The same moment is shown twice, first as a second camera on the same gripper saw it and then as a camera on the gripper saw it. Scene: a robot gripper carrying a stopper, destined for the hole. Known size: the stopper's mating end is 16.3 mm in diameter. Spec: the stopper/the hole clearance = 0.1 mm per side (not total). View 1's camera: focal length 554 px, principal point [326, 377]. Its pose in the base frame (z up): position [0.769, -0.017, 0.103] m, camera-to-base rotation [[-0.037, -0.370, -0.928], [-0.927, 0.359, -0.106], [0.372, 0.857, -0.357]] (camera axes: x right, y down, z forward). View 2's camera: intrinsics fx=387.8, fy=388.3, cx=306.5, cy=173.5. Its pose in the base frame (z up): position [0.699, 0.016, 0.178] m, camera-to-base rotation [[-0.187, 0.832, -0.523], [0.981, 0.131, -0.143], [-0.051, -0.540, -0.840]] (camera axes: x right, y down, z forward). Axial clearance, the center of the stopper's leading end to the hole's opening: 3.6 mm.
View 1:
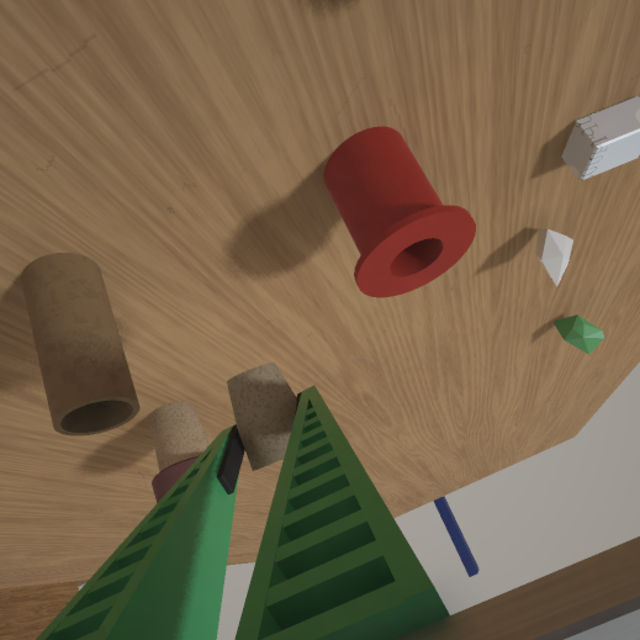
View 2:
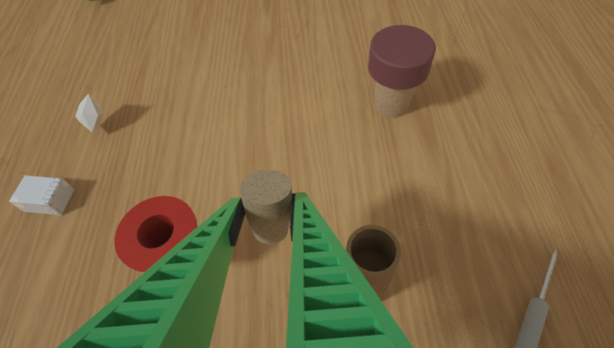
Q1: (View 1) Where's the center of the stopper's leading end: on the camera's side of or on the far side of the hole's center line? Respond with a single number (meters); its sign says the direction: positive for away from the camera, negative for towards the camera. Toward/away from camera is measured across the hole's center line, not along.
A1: -0.0068

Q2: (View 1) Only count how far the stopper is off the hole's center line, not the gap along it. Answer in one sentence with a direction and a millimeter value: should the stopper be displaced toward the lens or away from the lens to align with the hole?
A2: It should be displaced 6.8 mm away from the lens.

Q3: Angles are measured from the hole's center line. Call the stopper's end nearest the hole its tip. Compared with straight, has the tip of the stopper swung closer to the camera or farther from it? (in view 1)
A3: closer

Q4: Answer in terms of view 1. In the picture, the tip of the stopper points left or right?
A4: left

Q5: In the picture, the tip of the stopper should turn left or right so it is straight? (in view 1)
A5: right

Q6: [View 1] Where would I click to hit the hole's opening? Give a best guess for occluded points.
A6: [97, 417]

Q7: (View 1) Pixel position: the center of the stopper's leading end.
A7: [250, 372]

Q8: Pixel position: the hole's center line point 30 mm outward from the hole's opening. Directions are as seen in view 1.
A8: [128, 536]

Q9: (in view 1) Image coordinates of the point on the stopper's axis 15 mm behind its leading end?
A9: [274, 429]

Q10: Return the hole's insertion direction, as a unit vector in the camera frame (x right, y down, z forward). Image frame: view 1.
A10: [-0.37, -0.86, 0.36]

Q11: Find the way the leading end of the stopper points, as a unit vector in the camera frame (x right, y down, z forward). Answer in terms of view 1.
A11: [-0.39, -0.92, 0.07]

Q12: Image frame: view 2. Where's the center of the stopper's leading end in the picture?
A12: [270, 230]

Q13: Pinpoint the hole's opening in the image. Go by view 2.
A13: [373, 249]

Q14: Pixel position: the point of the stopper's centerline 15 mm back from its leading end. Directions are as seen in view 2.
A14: [267, 201]

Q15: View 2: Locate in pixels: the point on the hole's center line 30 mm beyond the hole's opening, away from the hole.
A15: [382, 211]

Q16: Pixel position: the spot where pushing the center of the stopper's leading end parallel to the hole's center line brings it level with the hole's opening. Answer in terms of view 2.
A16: [272, 234]

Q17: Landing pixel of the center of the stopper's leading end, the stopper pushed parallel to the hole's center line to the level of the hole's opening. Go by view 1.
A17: [246, 360]
